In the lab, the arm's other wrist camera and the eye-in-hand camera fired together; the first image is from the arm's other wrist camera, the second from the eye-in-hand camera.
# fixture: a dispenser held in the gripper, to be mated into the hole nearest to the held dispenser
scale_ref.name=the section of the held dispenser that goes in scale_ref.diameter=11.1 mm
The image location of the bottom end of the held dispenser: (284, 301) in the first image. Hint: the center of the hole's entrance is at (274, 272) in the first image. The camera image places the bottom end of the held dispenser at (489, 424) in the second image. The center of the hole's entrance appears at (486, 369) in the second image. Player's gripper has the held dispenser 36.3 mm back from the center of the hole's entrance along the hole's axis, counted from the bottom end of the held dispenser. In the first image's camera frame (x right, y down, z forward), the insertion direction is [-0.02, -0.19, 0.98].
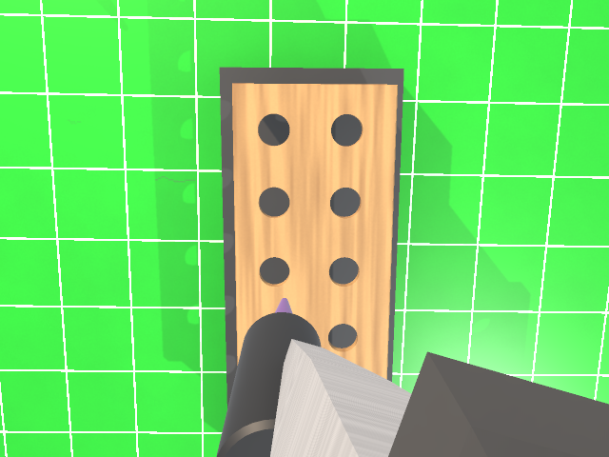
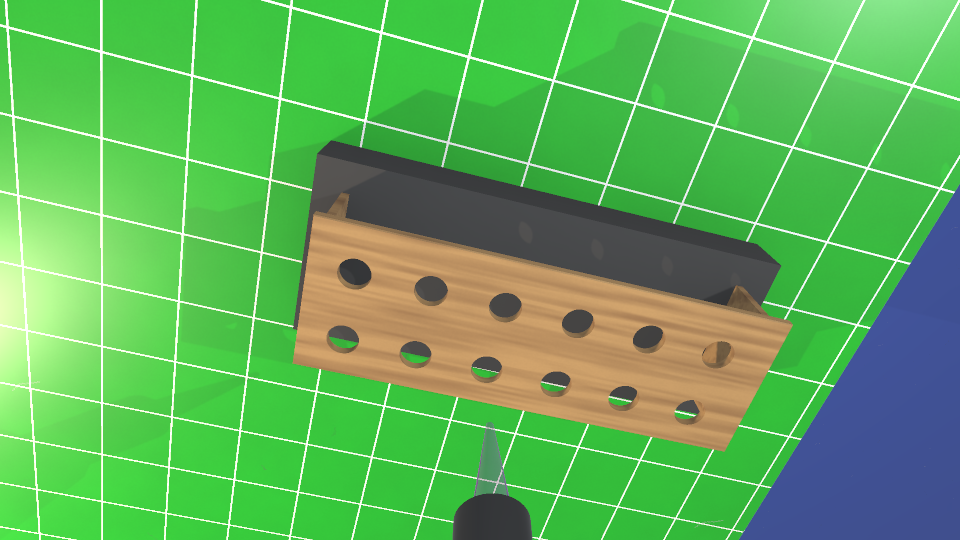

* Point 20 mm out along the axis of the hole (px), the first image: (272, 287)
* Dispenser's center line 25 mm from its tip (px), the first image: (282, 330)
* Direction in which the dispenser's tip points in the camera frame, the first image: [-0.02, -0.19, 0.98]
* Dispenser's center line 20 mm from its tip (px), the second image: (490, 471)
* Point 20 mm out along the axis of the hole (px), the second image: (487, 403)
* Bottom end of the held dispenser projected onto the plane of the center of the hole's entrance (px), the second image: (488, 359)
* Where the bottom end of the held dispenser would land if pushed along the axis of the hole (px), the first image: (286, 270)
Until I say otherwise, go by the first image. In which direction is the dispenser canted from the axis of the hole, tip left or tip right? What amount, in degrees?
0°
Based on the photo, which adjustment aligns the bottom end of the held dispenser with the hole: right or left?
Left
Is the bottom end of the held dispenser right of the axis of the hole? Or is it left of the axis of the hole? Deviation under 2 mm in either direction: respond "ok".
Right
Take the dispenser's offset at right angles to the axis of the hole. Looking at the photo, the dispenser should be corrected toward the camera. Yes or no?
No
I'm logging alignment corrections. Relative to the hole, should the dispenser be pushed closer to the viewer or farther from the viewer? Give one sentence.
It should be pushed farther from the viewer.
